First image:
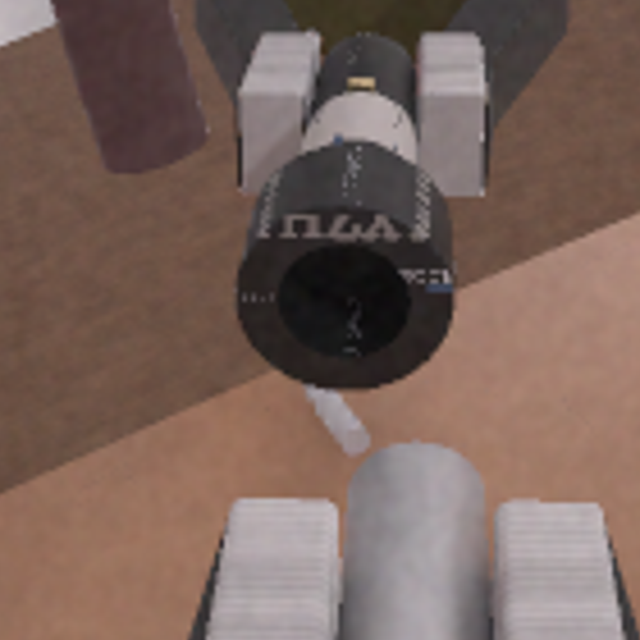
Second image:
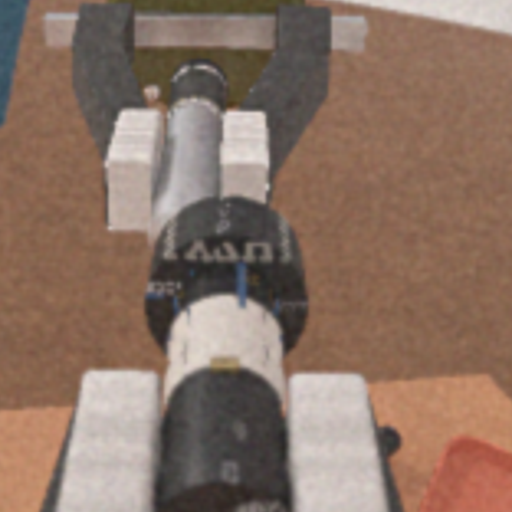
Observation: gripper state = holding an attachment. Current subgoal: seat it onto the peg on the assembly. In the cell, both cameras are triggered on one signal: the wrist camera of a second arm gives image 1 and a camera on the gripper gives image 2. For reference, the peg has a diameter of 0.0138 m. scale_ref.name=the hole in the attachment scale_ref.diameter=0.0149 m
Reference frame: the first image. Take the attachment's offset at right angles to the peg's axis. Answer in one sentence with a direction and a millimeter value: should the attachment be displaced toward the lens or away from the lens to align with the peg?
It should be displaced 8 mm away from the lens.

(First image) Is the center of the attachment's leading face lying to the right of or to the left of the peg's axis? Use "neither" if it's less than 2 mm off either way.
Left

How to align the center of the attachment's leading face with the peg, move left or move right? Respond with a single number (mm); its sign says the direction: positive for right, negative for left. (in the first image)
+9

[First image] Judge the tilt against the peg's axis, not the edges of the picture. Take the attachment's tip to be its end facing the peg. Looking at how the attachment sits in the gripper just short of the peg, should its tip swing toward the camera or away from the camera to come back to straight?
Its tip should swing 3° toward the camera.

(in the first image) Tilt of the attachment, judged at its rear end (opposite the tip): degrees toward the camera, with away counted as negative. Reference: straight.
3°

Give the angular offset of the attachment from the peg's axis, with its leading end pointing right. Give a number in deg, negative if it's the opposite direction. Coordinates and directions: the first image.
0
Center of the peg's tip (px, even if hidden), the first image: (416, 488)
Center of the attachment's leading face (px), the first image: (344, 302)
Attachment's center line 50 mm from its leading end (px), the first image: (363, 121)
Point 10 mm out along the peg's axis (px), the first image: (417, 433)
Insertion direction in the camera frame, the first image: [0.01, 0.56, -0.83]
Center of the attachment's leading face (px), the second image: (227, 264)
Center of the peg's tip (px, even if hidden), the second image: (183, 245)
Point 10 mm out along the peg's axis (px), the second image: (180, 272)
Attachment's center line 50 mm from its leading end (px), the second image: (223, 446)
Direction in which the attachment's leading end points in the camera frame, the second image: [-0.01, -0.51, 0.86]
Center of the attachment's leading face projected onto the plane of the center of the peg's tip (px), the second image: (228, 203)
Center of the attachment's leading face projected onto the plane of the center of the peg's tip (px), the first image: (332, 412)

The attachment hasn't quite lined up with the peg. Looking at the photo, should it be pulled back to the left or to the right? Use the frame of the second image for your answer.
It should be pulled back to the left.

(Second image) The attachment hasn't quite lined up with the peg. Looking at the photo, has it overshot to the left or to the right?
It has overshot to the right.
